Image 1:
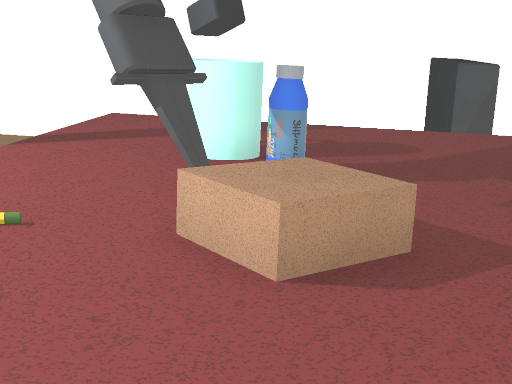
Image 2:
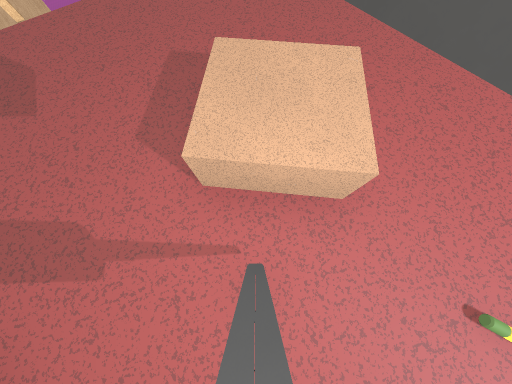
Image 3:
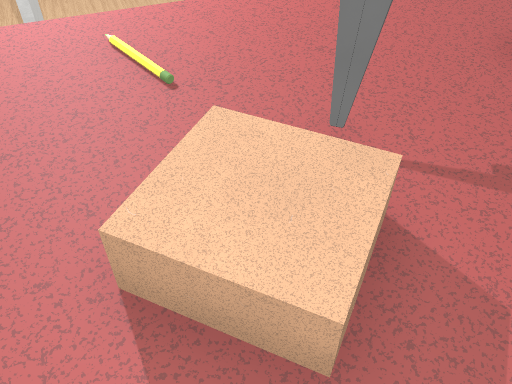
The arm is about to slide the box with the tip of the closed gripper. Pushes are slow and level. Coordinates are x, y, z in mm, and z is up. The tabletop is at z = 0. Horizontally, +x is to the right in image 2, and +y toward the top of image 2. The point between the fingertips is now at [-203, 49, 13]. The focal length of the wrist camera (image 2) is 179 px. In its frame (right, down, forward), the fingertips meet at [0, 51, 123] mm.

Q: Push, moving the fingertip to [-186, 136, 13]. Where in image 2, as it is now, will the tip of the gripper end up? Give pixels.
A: [275, 155]

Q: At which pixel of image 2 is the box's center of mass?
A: [279, 118]

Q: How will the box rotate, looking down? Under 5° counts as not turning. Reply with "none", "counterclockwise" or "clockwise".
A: none

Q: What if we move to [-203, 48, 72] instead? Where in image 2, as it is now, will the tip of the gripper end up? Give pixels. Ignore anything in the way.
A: [255, 276]

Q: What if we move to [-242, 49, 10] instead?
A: [201, 265]

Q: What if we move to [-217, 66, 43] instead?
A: [231, 235]

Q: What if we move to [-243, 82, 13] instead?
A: [202, 218]
